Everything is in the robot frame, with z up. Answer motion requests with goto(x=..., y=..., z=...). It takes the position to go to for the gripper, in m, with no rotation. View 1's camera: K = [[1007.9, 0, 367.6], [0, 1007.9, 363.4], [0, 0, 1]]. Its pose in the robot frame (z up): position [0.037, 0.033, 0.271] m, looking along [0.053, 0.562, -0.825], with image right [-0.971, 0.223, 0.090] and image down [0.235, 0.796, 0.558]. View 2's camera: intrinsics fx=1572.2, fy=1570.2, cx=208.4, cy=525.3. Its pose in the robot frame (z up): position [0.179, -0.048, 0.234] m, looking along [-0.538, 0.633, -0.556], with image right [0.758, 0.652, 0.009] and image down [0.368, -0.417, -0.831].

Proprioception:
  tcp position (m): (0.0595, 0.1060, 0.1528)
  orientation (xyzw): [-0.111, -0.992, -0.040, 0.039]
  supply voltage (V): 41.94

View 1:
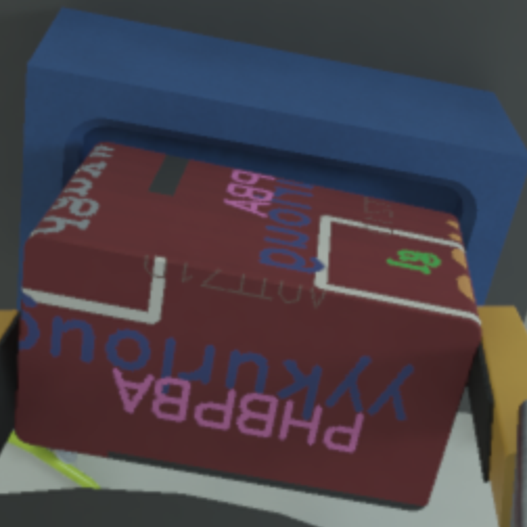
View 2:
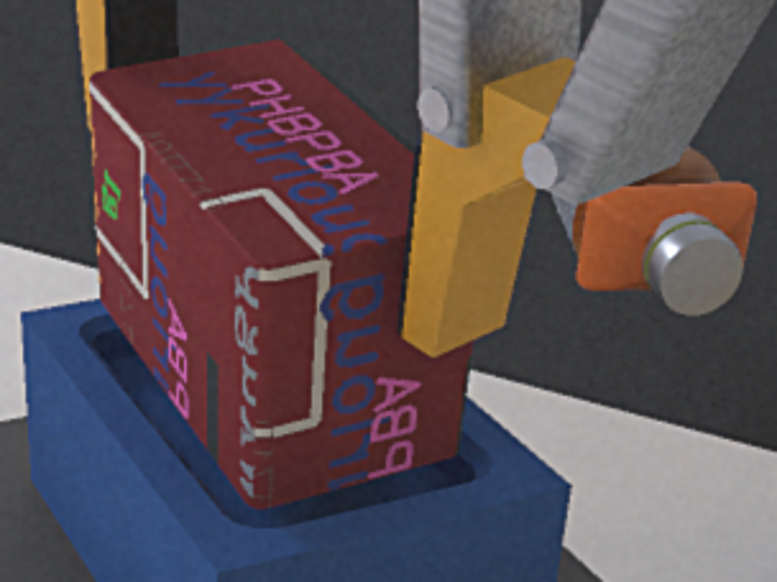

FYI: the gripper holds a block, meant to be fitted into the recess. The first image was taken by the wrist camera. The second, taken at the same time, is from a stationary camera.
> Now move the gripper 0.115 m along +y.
goto(x=0.0595, y=0.2210, z=0.1528)
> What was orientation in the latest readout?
[-0.111, -0.992, -0.040, 0.039]
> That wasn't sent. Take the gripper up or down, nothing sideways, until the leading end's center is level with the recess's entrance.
goto(x=0.0595, y=0.1060, z=0.1493)
